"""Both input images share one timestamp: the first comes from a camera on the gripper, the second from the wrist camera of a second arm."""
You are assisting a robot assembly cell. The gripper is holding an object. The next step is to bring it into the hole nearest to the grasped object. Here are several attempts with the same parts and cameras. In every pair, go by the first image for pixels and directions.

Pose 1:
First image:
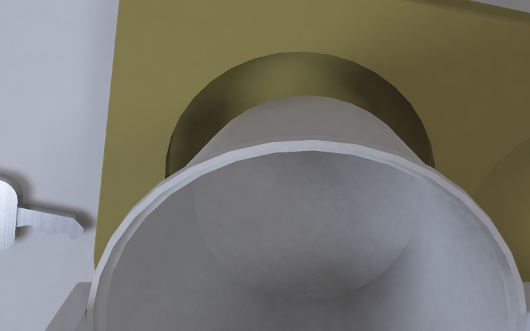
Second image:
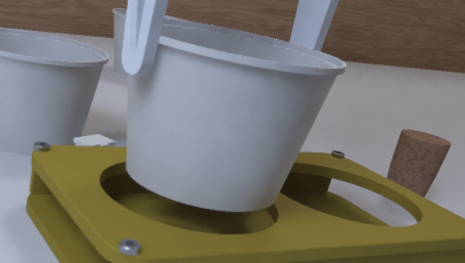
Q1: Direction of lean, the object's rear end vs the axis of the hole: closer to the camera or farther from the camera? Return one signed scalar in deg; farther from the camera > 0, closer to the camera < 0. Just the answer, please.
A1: 0
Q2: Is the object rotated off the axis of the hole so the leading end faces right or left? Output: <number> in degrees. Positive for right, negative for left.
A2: 0
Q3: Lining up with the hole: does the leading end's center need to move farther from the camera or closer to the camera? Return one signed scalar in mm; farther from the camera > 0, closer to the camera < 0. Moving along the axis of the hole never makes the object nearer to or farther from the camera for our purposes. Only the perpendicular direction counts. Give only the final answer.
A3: -2.6
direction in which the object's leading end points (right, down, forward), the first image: [0.00, -0.35, 0.94]

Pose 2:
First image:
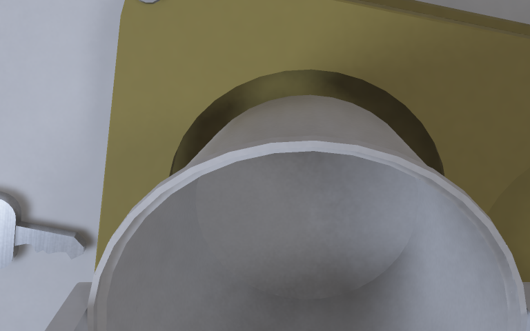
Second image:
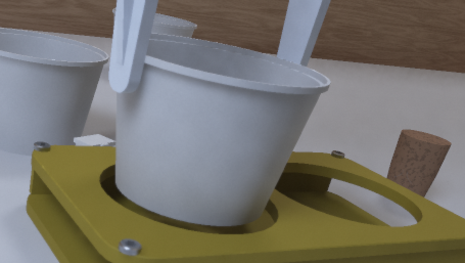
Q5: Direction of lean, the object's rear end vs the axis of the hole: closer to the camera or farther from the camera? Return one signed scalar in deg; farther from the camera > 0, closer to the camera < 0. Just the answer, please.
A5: 0
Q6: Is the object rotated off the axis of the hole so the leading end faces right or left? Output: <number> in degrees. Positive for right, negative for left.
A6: 0
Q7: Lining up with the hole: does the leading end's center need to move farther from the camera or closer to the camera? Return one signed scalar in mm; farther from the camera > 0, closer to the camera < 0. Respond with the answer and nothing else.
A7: 0.0
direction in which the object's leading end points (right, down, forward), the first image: [0.00, -0.35, 0.94]

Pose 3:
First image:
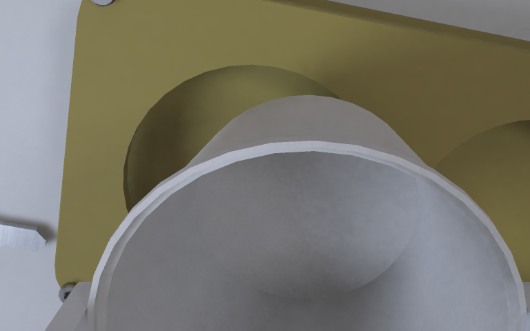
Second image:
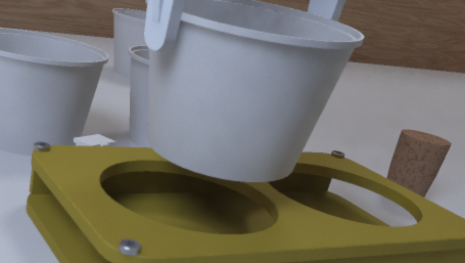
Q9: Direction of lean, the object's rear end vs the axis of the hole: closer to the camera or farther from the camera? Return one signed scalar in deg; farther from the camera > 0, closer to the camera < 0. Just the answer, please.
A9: +2
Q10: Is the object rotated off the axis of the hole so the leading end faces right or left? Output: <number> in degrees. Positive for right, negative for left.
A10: +3
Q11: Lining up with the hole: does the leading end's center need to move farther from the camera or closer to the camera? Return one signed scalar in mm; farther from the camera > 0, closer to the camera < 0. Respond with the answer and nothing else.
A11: +2.5
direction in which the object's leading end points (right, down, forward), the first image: [0.00, -0.35, 0.94]

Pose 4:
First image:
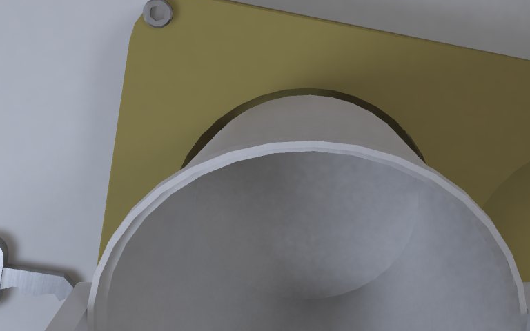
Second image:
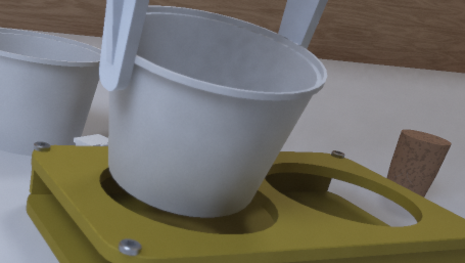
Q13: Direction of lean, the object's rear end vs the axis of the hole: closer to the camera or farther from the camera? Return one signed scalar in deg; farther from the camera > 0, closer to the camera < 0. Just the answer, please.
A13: +7
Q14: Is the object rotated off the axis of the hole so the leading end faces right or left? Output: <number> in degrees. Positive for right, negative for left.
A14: +8
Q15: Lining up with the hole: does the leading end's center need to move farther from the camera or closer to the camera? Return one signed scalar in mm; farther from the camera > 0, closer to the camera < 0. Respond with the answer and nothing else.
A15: +5.7
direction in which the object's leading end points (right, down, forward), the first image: [0.00, -0.35, 0.94]

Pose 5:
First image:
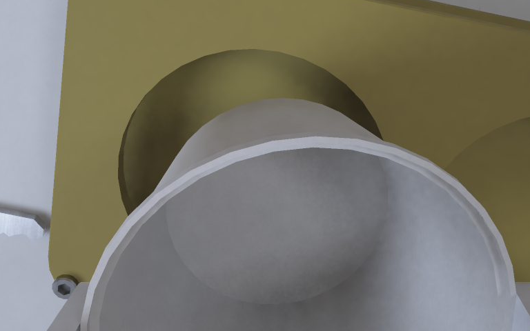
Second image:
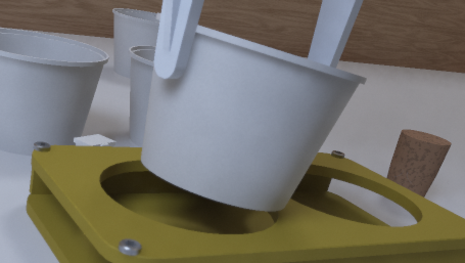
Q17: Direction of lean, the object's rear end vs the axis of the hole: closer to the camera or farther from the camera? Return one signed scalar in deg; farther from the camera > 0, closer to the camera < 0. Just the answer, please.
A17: -1
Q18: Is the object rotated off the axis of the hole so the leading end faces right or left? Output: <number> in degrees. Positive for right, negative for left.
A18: -8
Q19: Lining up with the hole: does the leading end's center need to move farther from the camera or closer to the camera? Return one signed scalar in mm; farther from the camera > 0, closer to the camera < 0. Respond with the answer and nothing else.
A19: -3.0
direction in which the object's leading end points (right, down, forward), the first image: [-0.14, -0.33, 0.93]

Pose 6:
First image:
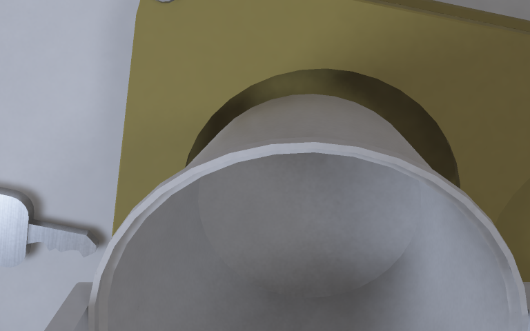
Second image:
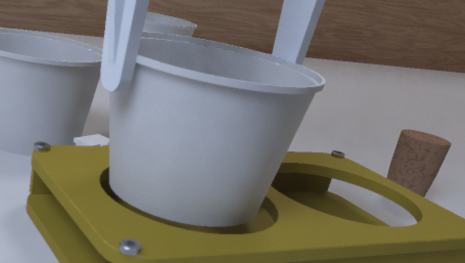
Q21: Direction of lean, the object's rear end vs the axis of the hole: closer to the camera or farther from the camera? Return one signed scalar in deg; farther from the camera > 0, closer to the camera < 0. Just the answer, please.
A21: 0
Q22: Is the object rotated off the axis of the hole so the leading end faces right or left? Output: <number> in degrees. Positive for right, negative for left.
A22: 0
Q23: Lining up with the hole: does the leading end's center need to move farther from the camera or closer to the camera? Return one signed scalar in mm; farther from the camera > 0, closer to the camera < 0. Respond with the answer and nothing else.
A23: +0.2
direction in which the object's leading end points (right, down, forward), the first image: [0.01, -0.36, 0.93]
